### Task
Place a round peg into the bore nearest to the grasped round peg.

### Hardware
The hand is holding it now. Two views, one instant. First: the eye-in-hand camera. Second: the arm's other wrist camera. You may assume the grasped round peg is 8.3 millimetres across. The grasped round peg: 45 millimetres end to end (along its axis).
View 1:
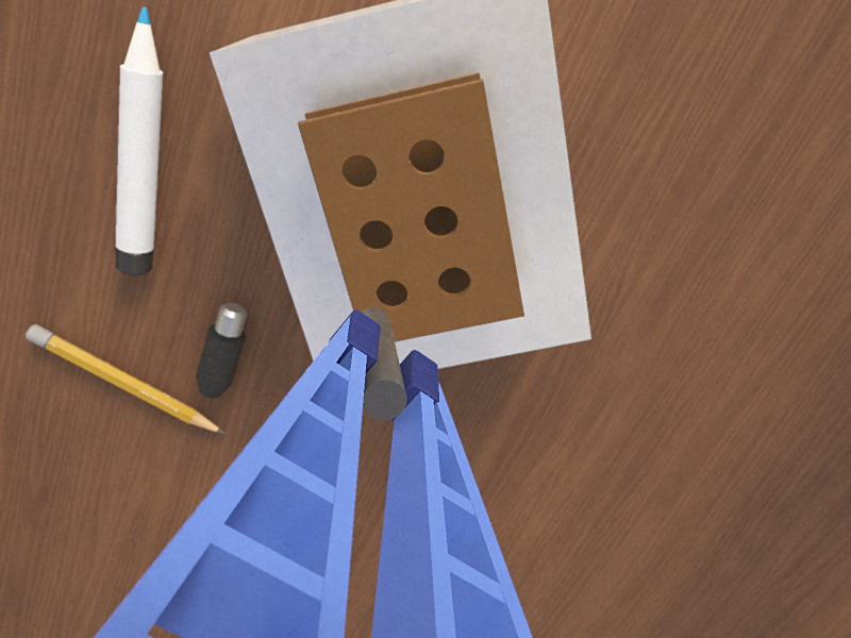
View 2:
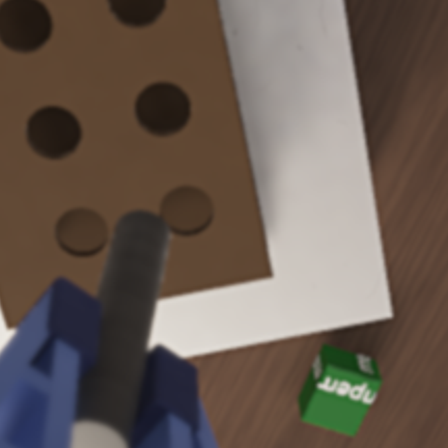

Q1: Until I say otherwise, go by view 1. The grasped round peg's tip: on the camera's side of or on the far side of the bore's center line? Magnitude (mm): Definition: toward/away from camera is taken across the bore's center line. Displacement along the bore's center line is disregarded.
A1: 0.4 mm to the far side
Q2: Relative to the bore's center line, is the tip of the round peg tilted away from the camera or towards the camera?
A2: Away
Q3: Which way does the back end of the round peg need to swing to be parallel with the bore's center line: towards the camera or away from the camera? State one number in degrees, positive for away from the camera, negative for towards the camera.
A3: +9
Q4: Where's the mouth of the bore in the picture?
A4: [376, 236]
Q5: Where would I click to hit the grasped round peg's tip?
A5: [373, 323]
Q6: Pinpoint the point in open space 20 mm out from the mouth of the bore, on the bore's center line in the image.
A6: [372, 259]
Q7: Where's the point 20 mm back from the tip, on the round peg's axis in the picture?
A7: [377, 352]
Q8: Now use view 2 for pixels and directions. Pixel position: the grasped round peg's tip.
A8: [142, 234]
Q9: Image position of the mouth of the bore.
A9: [162, 109]
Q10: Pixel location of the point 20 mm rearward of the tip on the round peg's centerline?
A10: [122, 316]
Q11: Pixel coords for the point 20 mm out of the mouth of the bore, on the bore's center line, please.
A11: [162, 144]
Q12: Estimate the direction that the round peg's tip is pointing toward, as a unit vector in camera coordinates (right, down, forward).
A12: [0.11, -0.57, 0.81]
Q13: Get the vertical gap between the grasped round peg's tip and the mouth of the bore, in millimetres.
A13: 60.5
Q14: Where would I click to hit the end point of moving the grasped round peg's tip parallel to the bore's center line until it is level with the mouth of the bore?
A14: [148, 105]
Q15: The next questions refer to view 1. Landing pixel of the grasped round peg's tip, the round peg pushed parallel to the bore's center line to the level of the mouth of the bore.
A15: [384, 238]
